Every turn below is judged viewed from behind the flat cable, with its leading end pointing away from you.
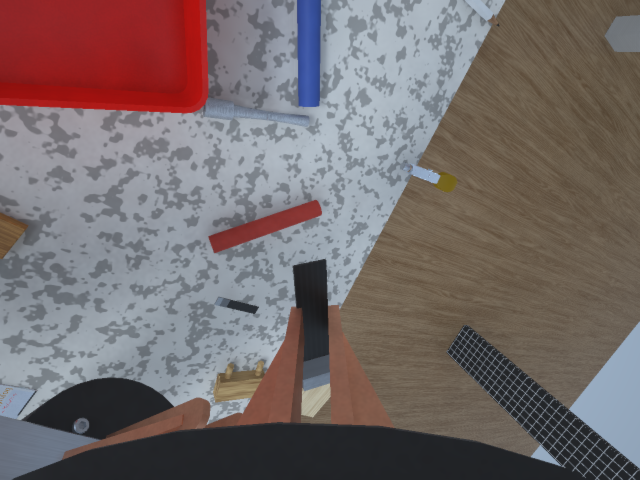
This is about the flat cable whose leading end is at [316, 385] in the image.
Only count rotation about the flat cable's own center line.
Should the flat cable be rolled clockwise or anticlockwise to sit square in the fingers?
clockwise

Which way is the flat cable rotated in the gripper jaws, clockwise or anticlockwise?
anticlockwise
